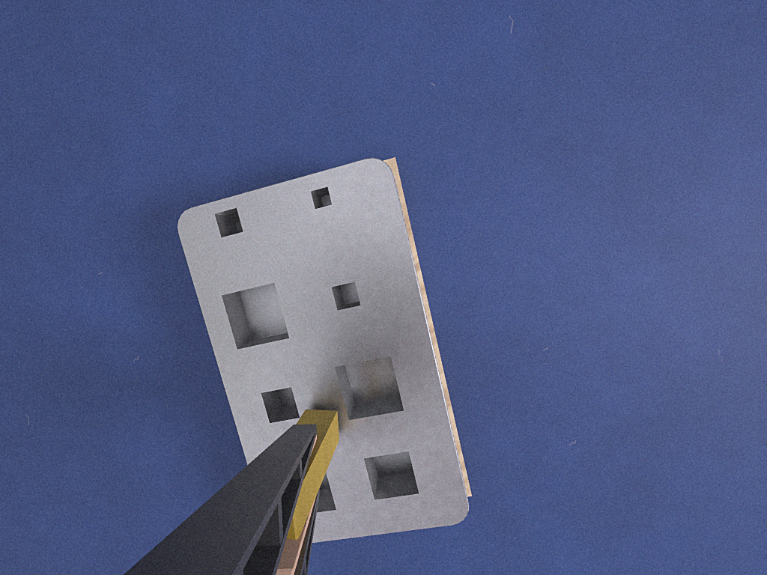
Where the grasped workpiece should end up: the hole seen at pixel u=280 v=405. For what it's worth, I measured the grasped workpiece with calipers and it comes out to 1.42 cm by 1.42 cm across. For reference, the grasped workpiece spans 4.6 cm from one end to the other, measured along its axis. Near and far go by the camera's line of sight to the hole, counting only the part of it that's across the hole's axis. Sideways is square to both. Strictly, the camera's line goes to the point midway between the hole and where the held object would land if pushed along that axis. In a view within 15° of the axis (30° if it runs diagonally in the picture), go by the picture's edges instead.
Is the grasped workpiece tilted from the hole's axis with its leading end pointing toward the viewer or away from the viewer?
toward

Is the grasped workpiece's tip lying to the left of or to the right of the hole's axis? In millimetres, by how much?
right, 20.2 mm

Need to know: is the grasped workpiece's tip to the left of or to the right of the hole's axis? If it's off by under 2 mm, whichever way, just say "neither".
right

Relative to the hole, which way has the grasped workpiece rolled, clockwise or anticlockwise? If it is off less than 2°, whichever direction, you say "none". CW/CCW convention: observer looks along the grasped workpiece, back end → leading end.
clockwise

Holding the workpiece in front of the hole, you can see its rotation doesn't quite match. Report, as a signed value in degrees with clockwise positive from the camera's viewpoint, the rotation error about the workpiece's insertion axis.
+12 degrees
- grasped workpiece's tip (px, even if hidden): (323, 423)
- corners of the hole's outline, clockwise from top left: (261, 393), (291, 387), (299, 417), (269, 423)
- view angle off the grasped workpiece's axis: 39°
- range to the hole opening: 16.0 cm
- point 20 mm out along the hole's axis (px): (258, 430)
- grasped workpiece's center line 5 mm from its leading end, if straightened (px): (319, 430)
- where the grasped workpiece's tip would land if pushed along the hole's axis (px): (324, 421)
